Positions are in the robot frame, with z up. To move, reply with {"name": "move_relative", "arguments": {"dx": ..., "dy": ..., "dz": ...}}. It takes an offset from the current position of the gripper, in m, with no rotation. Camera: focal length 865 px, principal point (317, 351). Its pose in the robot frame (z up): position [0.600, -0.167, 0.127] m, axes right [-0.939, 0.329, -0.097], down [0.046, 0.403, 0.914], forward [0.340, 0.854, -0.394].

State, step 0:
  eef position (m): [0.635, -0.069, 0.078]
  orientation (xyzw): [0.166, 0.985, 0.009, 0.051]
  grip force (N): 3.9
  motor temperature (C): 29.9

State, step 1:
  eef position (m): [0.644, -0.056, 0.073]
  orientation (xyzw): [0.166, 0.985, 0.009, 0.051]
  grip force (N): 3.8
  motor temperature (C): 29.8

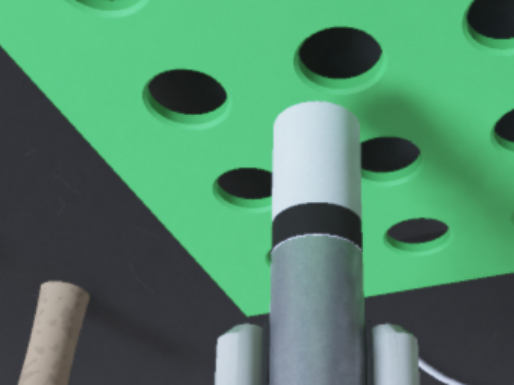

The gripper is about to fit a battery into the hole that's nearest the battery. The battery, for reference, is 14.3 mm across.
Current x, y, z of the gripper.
[0.644, -0.056, 0.073]

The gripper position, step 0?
[0.635, -0.069, 0.078]

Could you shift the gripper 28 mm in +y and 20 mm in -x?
{"name": "move_relative", "arguments": {"dx": -0.020, "dy": 0.028, "dz": 0.000}}
